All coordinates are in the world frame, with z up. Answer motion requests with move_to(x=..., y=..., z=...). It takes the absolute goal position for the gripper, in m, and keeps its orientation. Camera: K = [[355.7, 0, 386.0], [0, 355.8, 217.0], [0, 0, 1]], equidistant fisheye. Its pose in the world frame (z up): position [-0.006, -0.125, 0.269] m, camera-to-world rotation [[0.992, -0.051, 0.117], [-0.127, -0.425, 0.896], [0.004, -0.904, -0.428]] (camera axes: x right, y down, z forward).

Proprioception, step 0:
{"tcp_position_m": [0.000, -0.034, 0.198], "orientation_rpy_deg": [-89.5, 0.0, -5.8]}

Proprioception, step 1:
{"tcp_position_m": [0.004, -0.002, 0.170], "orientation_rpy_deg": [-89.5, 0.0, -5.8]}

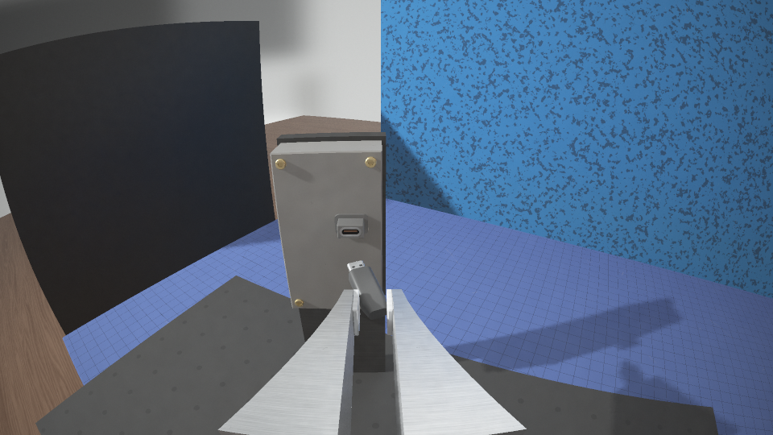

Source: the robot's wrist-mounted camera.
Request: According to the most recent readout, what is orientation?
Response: [-89.5, 0.0, -5.8]

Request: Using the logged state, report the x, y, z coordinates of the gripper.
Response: [0.004, -0.002, 0.170]
